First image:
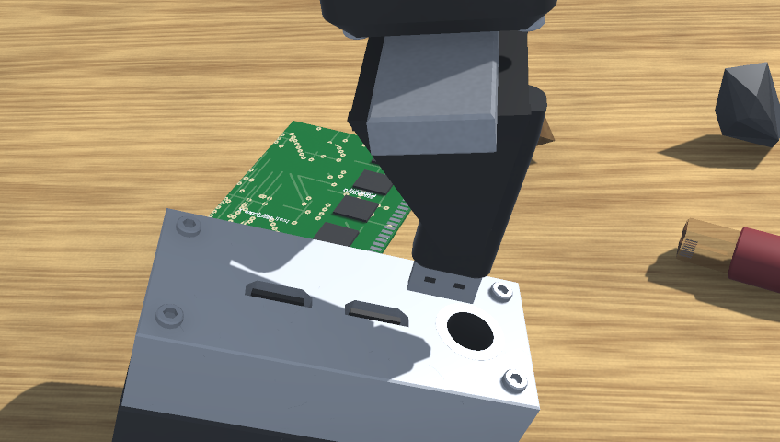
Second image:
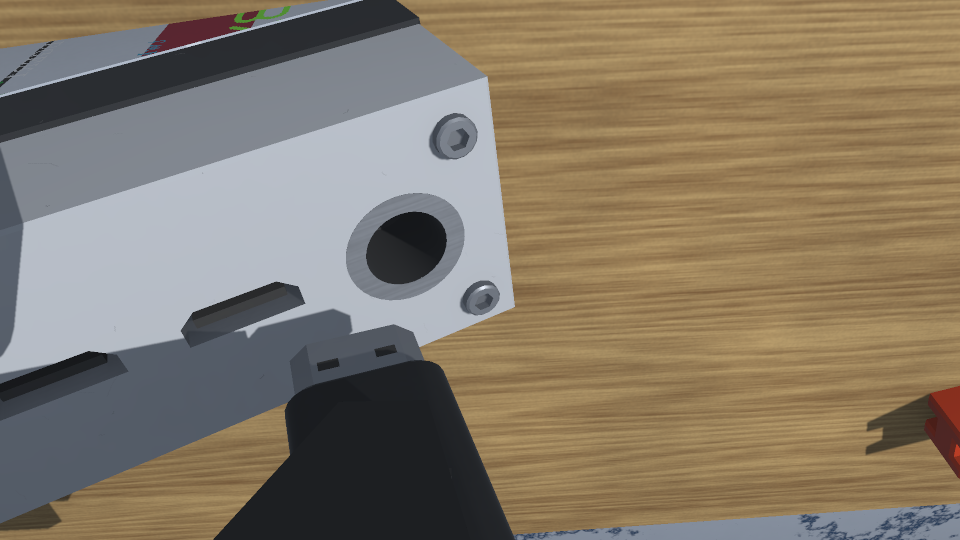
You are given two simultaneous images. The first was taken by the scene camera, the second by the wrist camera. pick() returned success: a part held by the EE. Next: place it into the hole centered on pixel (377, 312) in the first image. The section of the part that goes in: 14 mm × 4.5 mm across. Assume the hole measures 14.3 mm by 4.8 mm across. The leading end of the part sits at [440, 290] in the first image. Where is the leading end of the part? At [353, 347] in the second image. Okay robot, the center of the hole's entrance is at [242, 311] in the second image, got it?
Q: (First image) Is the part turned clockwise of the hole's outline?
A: Yes.
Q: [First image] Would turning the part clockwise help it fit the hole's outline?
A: No.
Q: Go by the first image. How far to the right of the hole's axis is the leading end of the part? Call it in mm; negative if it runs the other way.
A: 10
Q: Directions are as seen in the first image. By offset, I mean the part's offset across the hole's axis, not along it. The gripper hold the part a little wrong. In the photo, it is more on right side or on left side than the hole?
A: Right side
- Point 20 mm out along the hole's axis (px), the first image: [405, 247]
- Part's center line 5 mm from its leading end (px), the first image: [446, 273]
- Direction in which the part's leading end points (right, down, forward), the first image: [-0.20, 0.76, 0.62]
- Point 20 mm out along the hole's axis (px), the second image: [274, 430]
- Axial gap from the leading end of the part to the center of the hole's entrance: 12 mm
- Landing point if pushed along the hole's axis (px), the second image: [326, 289]
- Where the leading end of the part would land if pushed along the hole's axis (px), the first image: [422, 326]
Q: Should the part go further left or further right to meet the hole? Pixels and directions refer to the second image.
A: left
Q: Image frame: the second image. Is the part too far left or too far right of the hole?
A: right
